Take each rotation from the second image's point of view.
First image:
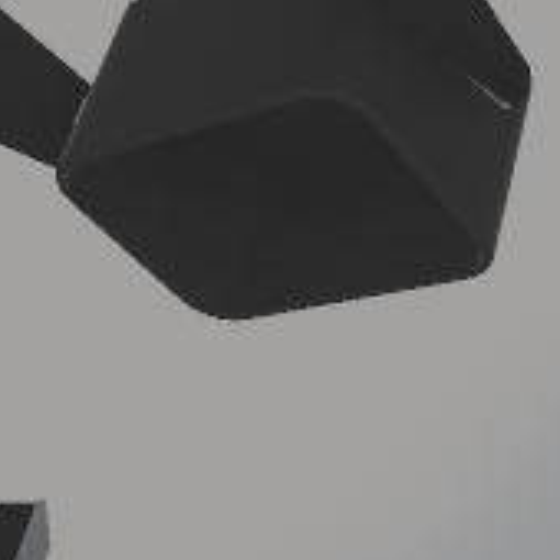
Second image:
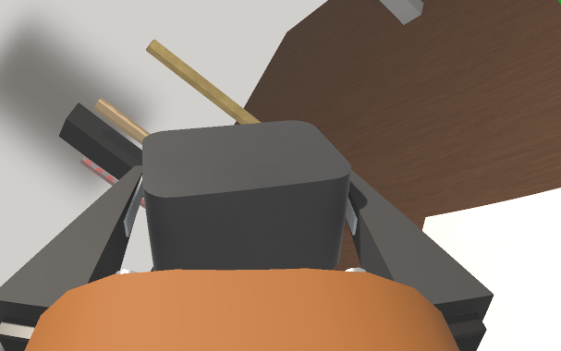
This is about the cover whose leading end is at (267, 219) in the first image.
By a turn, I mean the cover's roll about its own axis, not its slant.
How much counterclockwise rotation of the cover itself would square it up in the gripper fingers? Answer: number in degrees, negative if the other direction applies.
-11
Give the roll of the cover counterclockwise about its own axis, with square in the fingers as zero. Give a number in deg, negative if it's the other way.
+11
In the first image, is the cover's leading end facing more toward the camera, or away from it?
toward
